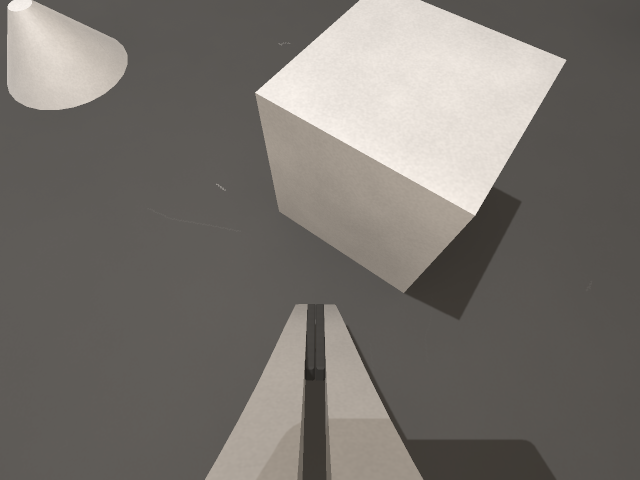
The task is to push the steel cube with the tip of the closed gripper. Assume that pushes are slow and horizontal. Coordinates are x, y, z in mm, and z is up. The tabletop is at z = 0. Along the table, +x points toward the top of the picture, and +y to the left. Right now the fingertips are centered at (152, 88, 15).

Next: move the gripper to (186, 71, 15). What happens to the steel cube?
It slides along with almost no turn.
